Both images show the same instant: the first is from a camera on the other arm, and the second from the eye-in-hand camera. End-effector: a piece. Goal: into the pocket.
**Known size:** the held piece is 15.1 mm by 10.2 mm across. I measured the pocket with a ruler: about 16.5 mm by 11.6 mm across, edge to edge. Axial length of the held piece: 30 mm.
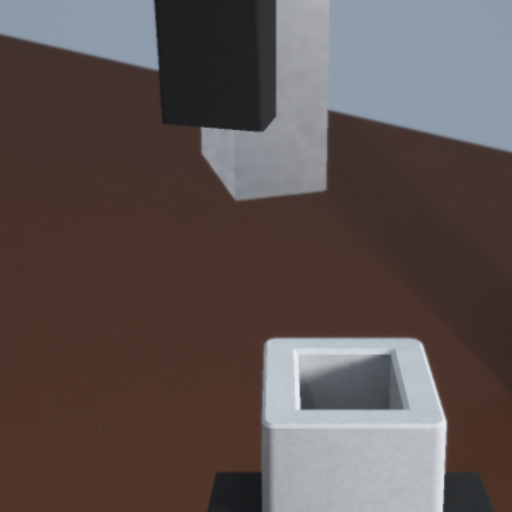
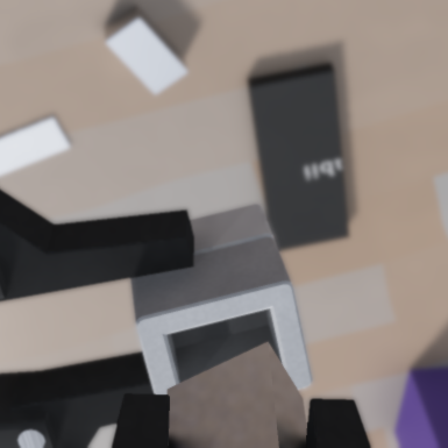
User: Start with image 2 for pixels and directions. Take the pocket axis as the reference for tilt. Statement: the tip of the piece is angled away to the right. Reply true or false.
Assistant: true
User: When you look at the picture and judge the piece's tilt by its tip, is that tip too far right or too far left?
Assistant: The tip is too far right.
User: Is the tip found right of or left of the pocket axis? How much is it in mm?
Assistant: 0.1 mm left
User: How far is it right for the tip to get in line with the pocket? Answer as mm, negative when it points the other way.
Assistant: 0.1
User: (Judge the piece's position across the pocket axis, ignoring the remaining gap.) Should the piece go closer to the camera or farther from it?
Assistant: Farther
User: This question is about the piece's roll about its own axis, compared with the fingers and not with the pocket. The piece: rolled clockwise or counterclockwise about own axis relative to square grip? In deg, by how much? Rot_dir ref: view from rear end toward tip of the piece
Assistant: 31° counterclockwise
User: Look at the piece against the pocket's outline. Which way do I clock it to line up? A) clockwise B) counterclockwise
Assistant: A
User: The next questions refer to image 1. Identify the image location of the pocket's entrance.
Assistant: (348,377)
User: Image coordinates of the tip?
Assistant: (261,173)
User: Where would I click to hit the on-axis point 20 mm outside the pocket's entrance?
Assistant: (351,214)
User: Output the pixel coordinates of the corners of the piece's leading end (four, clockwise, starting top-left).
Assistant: (202,155), (285,147), (326,192), (235,202)
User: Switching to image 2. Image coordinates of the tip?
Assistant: (235,392)
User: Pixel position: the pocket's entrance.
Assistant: (226,354)
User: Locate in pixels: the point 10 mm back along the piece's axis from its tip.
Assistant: (237,440)
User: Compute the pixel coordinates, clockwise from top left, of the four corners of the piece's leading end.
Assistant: (167,387), (267,340), (303,396), (204,442)
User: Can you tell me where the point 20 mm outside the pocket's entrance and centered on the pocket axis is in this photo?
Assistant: (245,431)
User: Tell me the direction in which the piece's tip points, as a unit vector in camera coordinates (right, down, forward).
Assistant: [-0.02, -0.39, 0.92]
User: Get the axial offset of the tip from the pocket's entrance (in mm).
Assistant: 24.9
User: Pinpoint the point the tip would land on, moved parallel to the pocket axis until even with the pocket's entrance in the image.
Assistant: (212,299)
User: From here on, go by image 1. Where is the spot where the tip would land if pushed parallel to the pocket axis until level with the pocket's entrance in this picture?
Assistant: (262,377)
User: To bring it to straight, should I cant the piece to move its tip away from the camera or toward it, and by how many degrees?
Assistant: Tip toward the camera, 7°
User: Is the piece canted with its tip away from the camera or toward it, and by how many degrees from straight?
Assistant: Tip away from the camera, 7°
